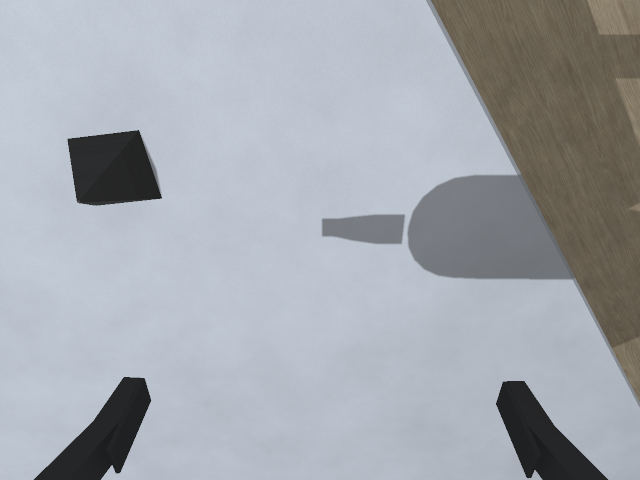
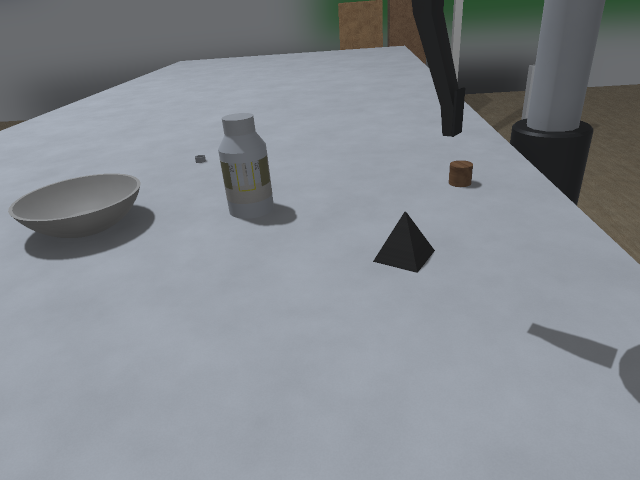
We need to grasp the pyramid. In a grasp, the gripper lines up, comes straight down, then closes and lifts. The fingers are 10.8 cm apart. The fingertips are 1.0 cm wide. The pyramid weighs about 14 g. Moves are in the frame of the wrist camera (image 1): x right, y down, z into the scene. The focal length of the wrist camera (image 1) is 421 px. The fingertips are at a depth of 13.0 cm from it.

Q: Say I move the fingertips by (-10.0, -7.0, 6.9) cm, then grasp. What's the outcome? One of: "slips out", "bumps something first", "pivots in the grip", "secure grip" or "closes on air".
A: secure grip

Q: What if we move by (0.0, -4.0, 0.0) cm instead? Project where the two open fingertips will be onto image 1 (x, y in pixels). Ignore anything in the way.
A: (149, 260) and (498, 263)

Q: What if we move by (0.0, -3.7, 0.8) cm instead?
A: (158, 268) and (488, 270)

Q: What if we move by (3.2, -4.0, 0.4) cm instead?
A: (253, 257) and (594, 260)

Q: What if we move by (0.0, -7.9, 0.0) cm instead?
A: (148, 132) and (498, 134)
